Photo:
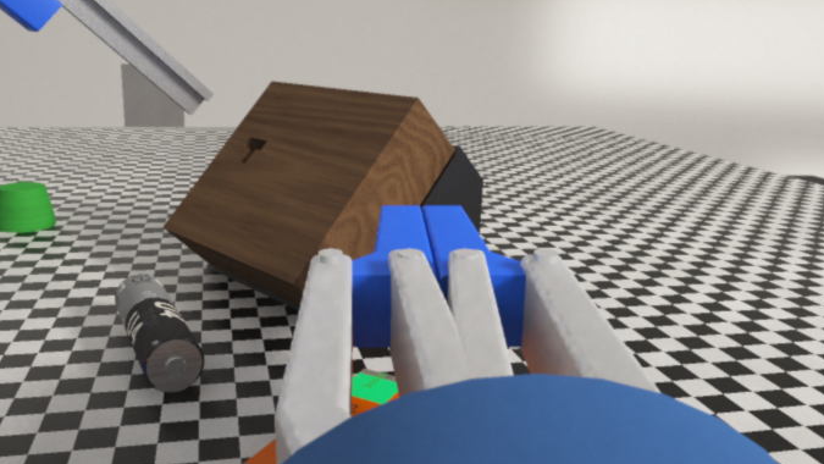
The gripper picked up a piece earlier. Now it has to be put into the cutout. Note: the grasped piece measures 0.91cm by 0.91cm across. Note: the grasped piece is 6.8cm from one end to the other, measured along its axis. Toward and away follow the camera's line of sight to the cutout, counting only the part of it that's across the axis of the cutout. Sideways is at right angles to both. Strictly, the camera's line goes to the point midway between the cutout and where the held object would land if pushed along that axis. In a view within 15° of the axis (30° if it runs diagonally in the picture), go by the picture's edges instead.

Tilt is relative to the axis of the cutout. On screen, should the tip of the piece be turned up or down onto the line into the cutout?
down
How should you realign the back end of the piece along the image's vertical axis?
Tilt it up
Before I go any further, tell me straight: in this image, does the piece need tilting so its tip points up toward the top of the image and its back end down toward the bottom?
No
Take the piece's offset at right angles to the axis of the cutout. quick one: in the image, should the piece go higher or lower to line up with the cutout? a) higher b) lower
a
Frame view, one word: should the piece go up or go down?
up
